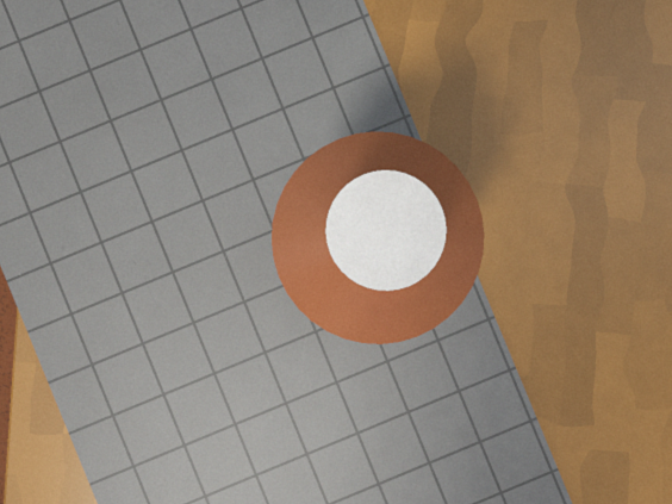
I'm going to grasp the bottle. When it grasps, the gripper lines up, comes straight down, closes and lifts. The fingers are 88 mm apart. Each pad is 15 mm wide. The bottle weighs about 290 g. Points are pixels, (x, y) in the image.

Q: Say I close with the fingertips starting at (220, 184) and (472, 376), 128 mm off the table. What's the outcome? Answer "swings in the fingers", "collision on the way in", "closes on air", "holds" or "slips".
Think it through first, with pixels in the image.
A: Way in: clear.
The fingers overlap it by 30 mm from their tips.
They meet a corner or a slope.
That's too steep for friction to hold.
Answer: slips
